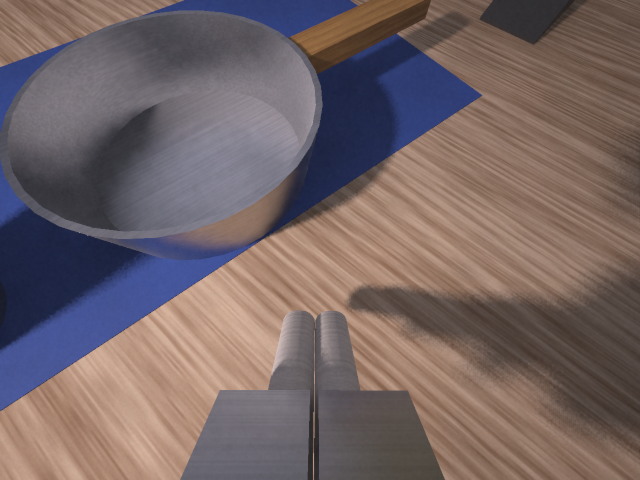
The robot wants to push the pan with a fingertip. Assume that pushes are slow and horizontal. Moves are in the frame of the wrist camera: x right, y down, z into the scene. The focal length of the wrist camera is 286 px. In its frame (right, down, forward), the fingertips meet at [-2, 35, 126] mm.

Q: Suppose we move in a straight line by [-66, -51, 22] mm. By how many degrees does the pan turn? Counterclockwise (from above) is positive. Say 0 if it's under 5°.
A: -13

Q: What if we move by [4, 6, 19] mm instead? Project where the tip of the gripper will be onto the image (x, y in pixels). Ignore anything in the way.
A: [322, 320]

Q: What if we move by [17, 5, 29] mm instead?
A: [348, 313]

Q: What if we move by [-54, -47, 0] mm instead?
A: [192, 212]
